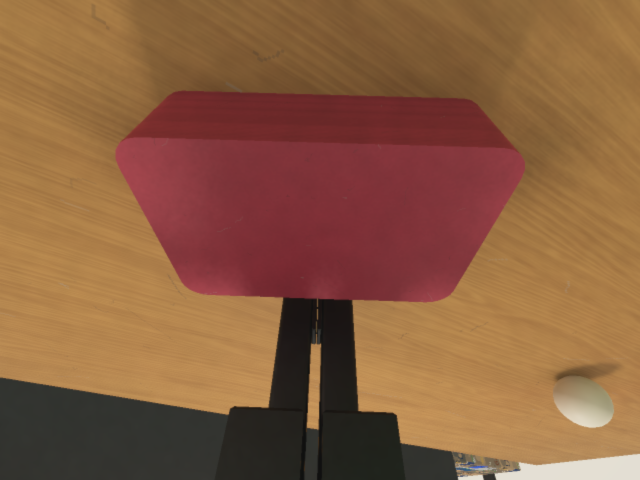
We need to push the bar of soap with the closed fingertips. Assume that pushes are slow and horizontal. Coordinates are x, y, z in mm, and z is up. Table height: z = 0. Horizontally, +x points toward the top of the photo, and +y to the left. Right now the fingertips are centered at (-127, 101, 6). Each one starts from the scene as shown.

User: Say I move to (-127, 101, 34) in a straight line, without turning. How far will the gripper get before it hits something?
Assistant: All the way

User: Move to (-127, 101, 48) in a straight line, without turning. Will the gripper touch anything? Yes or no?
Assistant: No

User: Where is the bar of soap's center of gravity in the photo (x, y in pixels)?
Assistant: (319, 209)

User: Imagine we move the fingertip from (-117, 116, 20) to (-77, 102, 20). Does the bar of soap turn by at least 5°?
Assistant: No

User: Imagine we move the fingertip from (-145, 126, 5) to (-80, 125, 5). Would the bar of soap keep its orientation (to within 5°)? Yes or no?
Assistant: No

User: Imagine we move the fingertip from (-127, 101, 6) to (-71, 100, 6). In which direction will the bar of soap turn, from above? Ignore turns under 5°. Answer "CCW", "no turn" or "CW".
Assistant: no turn

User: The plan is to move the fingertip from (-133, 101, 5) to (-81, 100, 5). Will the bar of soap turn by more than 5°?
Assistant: No.

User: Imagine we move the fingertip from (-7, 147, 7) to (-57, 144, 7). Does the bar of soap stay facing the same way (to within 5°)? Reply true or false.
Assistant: false

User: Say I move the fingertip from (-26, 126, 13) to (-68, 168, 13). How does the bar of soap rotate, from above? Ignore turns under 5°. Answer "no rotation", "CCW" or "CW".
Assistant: CCW

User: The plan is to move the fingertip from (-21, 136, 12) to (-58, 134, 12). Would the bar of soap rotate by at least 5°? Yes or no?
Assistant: Yes

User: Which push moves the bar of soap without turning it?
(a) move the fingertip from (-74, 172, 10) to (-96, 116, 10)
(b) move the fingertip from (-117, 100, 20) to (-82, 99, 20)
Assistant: (b)

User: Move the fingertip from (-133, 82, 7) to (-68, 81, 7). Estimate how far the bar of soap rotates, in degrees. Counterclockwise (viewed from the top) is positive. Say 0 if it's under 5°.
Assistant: 17

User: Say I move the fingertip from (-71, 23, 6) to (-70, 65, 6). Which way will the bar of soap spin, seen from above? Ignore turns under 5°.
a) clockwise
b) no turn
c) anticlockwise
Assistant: b

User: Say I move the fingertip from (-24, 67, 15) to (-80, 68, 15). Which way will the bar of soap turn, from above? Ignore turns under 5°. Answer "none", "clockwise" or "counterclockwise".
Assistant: clockwise

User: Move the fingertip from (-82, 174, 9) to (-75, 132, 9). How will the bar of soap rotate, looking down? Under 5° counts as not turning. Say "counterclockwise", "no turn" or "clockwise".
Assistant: no turn

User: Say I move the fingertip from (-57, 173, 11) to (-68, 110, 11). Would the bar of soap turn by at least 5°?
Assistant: No
